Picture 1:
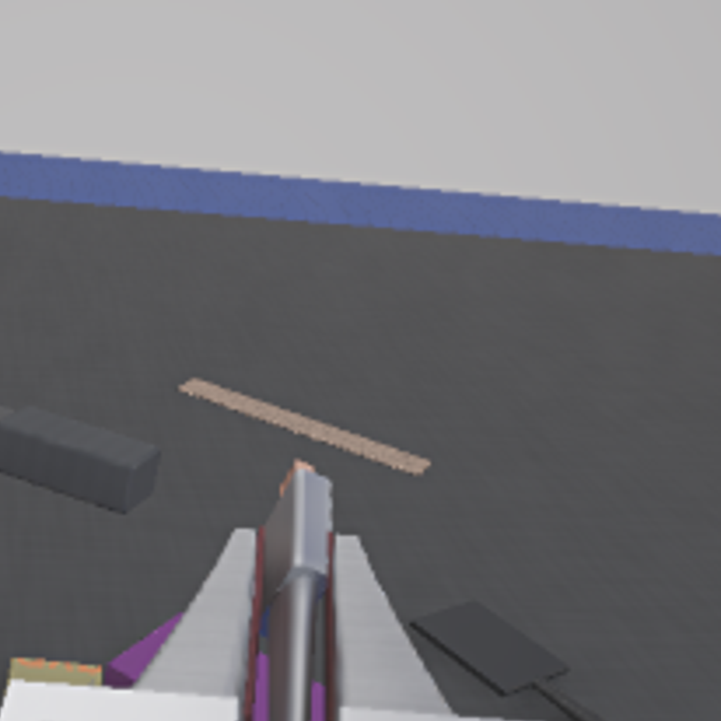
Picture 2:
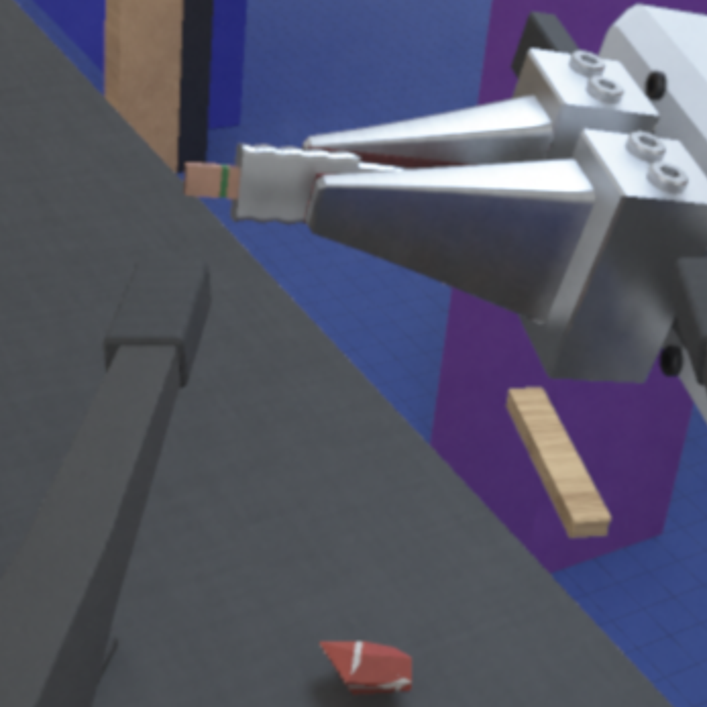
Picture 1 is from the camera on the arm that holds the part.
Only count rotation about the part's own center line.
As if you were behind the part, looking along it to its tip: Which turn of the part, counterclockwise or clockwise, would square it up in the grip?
counterclockwise
